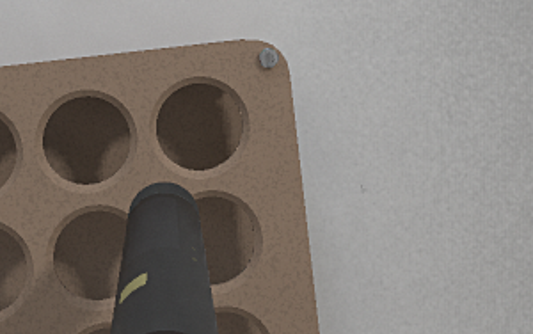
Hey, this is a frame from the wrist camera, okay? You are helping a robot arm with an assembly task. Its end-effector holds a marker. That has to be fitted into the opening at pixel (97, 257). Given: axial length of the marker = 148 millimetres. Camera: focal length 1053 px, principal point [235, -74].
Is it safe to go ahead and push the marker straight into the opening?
Not yet. Swing the marker's rear end 2.4° up in the image, pivoting on its leading end. Move the marker 17 mm left and 15 mm down in the image. Then slide it straight in.

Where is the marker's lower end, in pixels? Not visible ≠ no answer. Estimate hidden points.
[163, 216]

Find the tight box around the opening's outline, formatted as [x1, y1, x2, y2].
[52, 211, 142, 303]

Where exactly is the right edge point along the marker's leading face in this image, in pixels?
[194, 216]

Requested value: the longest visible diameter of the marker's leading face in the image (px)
64 px

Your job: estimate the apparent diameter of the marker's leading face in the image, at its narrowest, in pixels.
62 px

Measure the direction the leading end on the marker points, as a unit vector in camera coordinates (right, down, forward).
[-0.07, 0.06, 1.00]

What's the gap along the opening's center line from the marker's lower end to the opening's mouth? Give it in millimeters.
Can't tell exactly when looking along the axis: about 3 to 34 mm. A look from the side would settle it.

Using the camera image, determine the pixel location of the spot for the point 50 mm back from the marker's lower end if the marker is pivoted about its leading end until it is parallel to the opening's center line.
[168, 260]

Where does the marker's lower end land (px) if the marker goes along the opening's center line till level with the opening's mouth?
[161, 199]

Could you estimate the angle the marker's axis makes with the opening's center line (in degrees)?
2.6°
